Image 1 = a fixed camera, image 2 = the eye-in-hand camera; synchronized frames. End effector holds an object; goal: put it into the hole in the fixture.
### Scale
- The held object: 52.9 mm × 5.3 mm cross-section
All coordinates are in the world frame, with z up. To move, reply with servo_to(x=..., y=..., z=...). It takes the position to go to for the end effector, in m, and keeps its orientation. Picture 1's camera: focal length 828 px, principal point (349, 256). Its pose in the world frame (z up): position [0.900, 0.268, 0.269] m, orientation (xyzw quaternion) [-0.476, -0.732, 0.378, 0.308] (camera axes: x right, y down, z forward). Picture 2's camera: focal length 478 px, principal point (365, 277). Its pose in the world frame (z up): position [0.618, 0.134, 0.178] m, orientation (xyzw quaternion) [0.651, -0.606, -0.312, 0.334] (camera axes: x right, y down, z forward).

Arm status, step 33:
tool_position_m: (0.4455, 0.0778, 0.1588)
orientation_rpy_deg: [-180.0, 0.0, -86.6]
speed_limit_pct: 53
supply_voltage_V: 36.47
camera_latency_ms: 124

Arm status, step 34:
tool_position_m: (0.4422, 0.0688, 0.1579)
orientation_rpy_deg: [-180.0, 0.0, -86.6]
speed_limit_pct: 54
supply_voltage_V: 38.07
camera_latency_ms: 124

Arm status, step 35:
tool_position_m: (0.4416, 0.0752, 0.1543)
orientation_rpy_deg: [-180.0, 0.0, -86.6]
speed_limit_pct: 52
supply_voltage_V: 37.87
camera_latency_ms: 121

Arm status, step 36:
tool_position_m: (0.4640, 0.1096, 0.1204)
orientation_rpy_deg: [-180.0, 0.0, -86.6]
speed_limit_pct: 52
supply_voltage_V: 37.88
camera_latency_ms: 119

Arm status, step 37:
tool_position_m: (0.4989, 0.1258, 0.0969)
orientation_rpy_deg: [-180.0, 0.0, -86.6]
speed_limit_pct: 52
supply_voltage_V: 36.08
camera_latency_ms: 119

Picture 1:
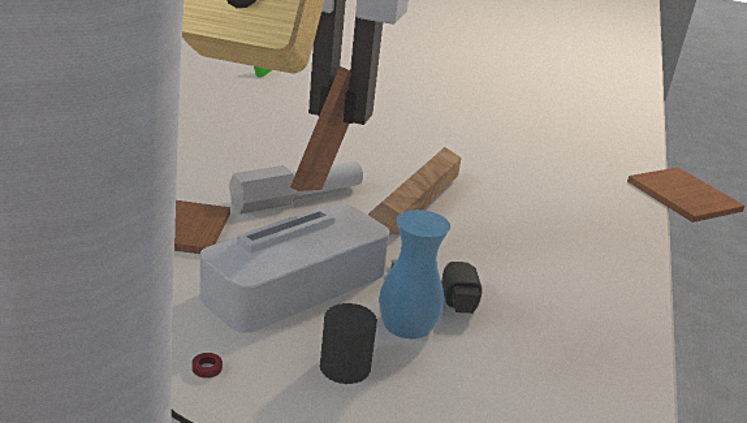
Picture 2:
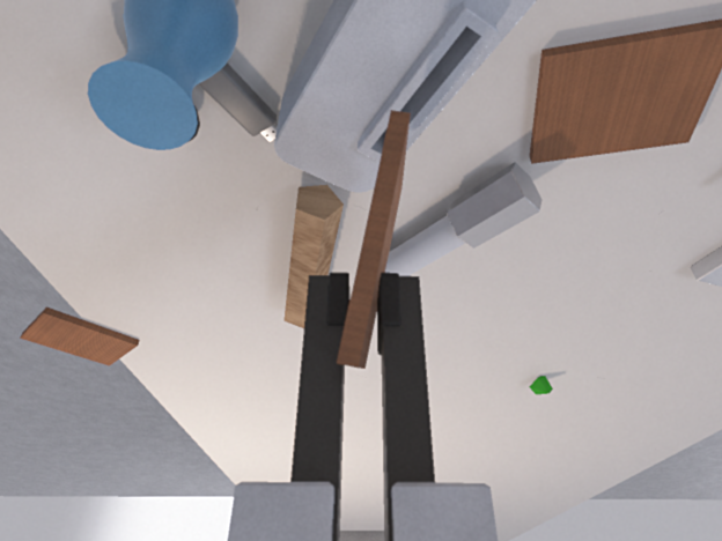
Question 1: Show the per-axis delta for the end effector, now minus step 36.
(0.0349, 0.0162, -0.0235)

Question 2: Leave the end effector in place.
servo_to(x=0.4989, y=0.1258, z=0.0969)
